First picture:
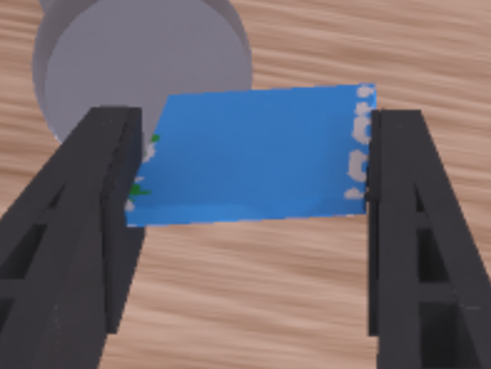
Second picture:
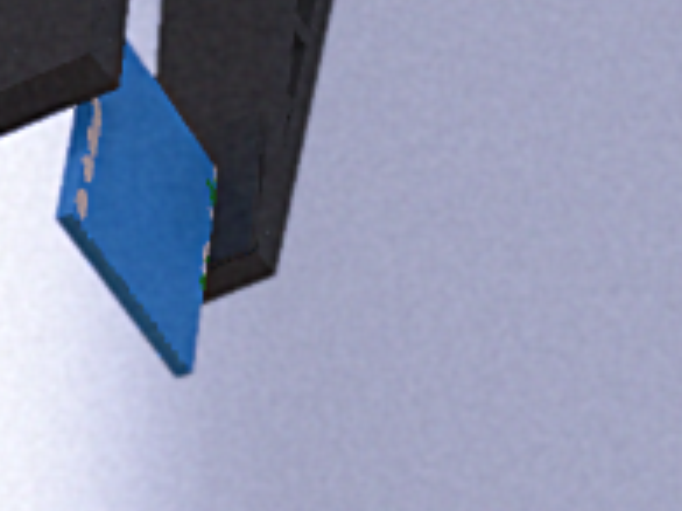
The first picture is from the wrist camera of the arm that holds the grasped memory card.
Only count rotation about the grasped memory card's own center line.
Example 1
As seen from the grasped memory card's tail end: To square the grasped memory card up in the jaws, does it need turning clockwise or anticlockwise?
clockwise
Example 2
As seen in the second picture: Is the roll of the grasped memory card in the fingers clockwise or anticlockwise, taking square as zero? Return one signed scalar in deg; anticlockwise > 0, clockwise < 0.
-5
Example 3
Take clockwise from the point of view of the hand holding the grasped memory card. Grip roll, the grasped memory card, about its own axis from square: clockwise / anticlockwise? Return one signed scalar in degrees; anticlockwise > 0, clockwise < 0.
+5
